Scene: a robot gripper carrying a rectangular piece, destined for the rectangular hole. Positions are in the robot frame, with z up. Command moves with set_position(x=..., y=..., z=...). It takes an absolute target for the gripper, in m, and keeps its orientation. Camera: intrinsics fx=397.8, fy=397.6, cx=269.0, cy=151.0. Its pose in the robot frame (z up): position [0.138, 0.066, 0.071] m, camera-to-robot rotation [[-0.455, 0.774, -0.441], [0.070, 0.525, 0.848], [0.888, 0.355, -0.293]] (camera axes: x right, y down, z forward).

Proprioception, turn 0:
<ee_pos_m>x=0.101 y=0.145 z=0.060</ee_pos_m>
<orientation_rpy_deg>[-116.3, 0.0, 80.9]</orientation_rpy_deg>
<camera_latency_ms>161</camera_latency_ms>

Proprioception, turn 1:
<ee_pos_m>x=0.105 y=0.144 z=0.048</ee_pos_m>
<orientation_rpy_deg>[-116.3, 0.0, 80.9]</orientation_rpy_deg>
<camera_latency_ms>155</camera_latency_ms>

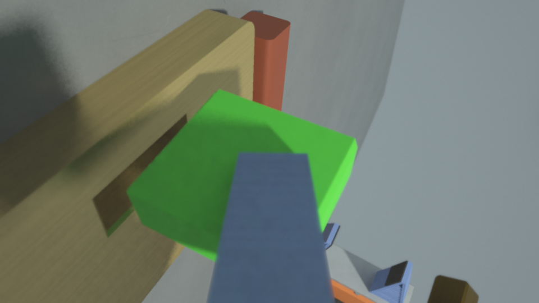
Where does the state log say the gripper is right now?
x=0.105 y=0.144 z=0.048
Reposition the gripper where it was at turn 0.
set_position(x=0.101, y=0.145, z=0.060)
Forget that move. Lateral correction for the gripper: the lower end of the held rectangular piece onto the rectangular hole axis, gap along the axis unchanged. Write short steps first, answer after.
Now at x=0.105 y=0.144 z=0.048
Move by x=0.003 y=0.010 z=0.000
x: 0.105 + 0.003 = 0.108
y: 0.144 + 0.010 = 0.154
z: 0.048 + 0.000 = 0.048
=> set_position(x=0.108, y=0.154, z=0.048)
